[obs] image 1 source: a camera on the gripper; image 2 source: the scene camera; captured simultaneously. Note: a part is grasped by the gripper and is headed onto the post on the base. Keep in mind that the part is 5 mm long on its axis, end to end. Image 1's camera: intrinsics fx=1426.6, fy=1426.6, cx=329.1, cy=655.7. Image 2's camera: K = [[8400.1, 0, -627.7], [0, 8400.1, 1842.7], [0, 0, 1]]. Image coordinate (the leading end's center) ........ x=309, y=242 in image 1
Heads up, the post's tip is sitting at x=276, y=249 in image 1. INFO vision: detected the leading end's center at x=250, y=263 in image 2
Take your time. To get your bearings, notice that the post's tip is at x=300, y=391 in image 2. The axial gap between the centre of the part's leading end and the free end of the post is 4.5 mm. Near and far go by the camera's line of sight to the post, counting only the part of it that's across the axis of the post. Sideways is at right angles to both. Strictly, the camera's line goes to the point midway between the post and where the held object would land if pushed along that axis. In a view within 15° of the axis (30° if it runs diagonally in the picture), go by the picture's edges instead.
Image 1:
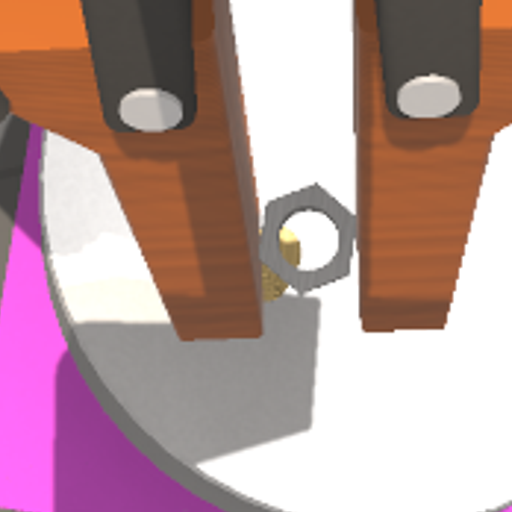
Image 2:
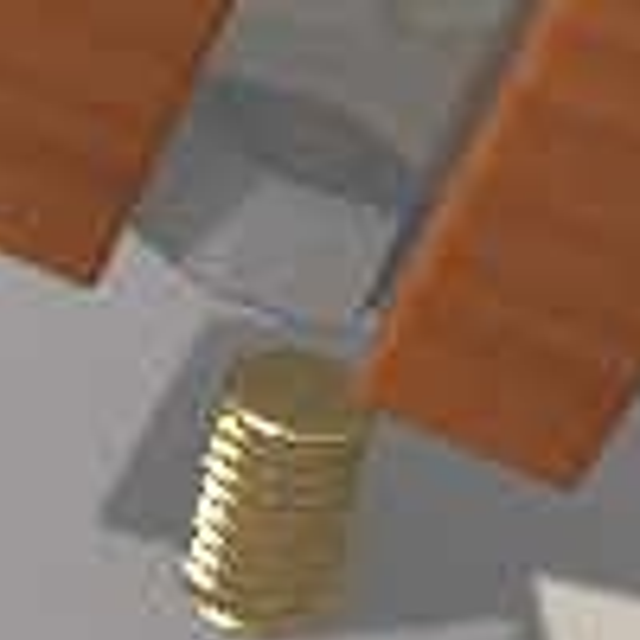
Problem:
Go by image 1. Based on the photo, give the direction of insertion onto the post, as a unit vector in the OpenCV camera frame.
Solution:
[-0.19, 0.06, 0.98]
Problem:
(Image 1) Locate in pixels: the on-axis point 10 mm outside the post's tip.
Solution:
x=290, y=216
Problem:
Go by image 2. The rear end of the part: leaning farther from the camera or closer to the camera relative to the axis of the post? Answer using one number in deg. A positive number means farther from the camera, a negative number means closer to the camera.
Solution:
14
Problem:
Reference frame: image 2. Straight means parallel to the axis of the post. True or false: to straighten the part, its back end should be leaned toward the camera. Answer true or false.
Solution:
true
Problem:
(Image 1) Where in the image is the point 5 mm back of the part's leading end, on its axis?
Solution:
x=308, y=238
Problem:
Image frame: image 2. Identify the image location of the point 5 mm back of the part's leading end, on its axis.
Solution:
x=305, y=143
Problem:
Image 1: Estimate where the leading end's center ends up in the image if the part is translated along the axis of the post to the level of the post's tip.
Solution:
x=301, y=256
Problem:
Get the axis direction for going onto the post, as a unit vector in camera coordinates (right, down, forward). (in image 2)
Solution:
[-0.10, 0.71, 0.70]
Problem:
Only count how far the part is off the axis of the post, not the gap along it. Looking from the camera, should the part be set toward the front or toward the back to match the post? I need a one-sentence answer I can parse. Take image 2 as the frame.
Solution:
It should be set toward the front.
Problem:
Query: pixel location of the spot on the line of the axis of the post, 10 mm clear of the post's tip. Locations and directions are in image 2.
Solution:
x=350, y=165
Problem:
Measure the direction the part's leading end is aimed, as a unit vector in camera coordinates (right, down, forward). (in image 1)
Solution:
[0.01, -0.20, 0.98]
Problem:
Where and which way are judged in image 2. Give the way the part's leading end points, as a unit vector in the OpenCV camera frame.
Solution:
[-0.35, 0.79, 0.50]
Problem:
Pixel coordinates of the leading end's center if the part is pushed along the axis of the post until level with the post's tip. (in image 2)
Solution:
x=229, y=365
